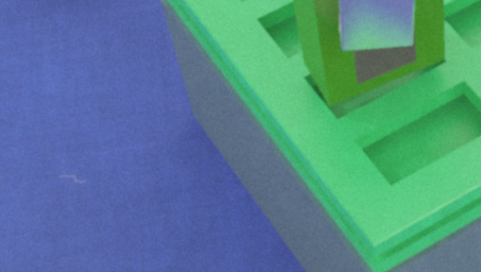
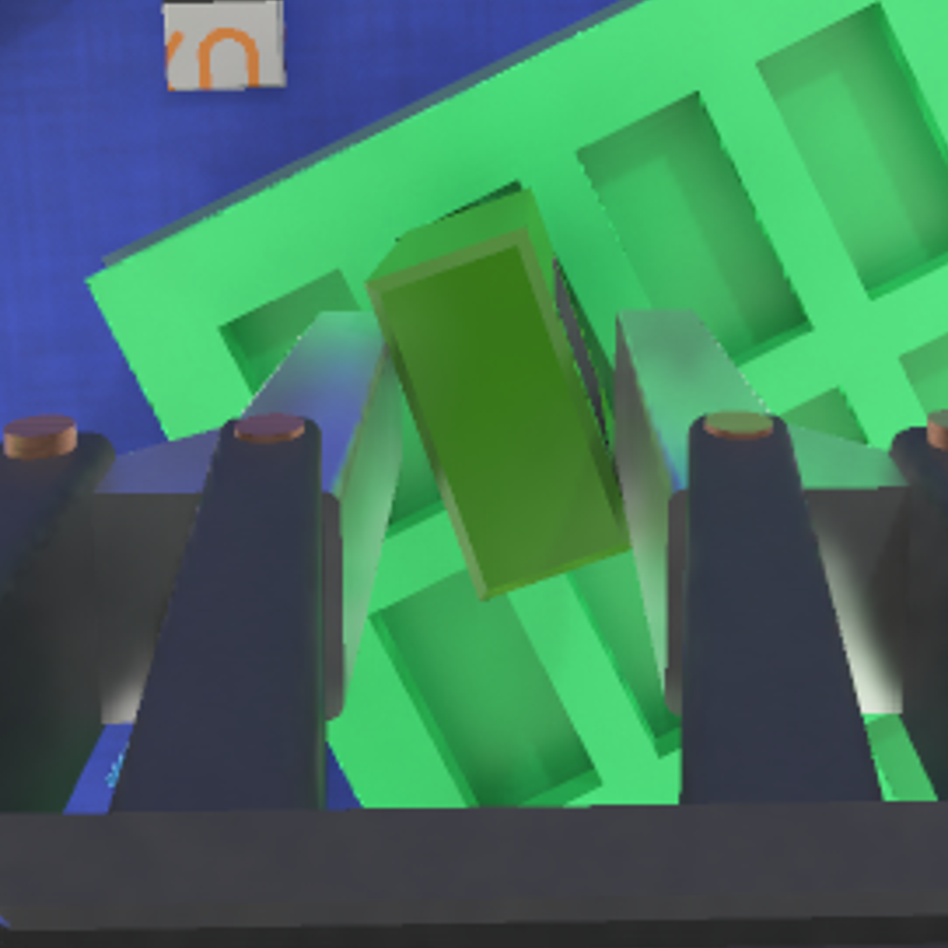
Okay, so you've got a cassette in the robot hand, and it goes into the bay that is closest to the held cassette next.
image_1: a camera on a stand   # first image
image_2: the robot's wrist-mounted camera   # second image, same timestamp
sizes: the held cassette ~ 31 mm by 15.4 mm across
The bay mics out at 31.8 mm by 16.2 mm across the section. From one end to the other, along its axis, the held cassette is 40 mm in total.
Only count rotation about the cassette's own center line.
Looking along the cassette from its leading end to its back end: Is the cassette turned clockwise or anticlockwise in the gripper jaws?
Clockwise

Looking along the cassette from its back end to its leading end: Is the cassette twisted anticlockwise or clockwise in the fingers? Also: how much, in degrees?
19° anticlockwise
